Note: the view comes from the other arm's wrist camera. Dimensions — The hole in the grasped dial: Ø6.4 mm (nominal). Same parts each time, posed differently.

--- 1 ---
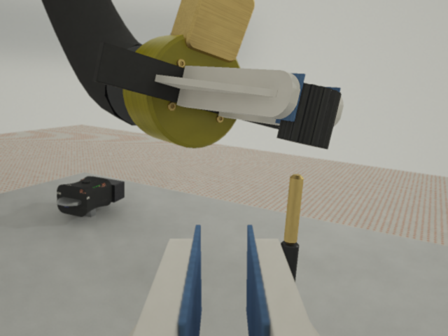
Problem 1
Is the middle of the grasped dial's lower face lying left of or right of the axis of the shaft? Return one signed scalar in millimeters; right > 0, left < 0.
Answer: +0.7
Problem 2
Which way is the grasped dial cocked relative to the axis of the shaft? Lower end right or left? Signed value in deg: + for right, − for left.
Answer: -8
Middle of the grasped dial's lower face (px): (301, 143)
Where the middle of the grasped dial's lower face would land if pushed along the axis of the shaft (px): (298, 176)

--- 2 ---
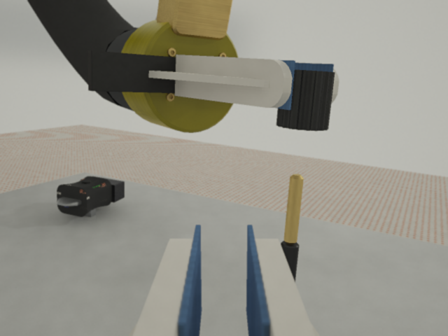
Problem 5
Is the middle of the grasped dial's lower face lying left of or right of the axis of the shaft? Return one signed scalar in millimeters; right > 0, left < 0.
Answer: 0.0
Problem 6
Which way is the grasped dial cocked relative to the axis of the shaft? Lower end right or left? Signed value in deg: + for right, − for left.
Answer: 0
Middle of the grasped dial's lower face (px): (301, 127)
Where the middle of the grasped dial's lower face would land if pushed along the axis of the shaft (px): (297, 174)

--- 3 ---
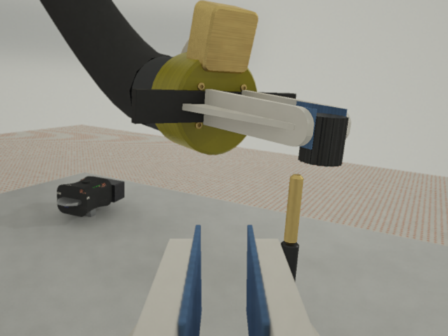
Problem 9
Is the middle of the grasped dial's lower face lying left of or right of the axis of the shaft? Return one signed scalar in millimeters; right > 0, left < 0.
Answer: +9.7
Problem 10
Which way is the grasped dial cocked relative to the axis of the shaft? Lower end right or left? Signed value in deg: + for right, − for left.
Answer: -1
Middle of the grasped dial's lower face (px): (319, 161)
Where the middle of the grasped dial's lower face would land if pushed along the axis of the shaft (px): (319, 162)

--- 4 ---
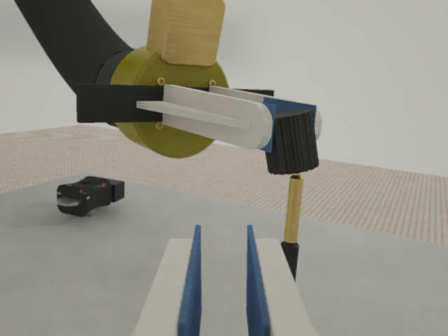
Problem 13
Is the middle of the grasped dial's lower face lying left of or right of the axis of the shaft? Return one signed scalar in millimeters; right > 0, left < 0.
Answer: -1.8
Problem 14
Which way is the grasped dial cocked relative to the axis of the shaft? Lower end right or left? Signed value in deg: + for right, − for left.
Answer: +13
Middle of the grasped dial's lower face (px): (293, 168)
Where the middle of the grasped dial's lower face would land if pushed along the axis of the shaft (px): (292, 175)

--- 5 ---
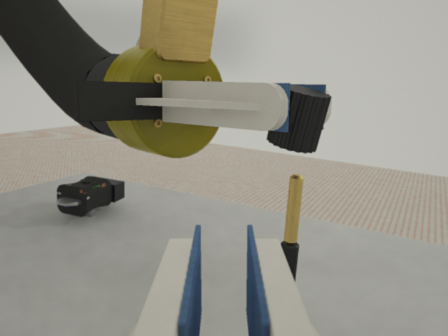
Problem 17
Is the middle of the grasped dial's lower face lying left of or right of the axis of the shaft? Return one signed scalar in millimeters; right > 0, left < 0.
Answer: -3.8
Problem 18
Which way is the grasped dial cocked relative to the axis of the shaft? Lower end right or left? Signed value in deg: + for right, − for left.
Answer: -9
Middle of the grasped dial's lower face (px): (291, 144)
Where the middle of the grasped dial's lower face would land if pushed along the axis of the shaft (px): (288, 173)

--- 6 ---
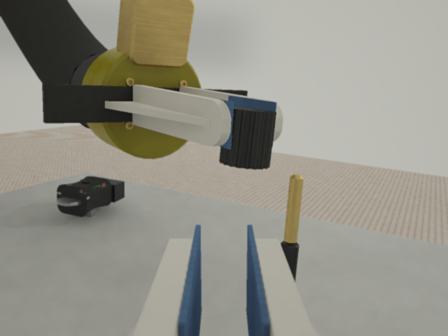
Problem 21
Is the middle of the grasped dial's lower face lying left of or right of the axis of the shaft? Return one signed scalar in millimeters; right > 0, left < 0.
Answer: -23.0
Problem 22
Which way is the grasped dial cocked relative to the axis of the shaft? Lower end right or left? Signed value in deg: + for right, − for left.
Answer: -2
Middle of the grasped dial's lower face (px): (244, 164)
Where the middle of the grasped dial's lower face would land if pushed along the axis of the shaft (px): (243, 171)

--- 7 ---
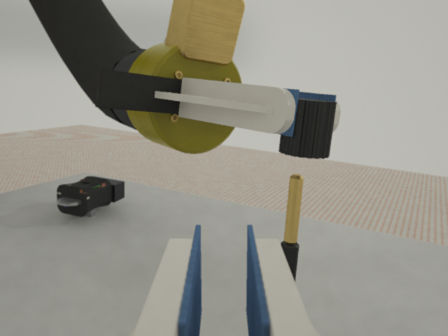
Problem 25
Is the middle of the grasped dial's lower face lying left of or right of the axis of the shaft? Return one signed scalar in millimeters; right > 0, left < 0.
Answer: +1.9
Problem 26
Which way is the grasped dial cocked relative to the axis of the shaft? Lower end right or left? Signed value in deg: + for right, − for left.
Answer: -1
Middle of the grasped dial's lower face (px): (303, 153)
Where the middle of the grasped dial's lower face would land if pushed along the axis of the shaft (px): (301, 173)

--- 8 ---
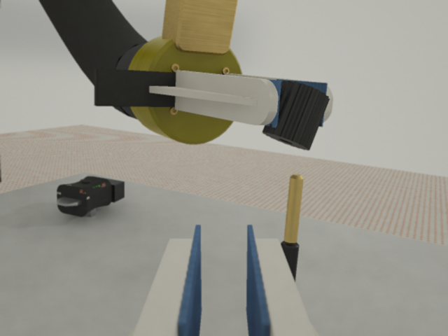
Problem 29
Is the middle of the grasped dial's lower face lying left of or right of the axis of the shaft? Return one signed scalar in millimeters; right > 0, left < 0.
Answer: -6.3
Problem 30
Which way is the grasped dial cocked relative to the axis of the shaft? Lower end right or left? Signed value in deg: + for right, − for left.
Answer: -16
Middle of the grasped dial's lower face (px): (285, 141)
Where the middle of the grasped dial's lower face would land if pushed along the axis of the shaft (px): (282, 172)
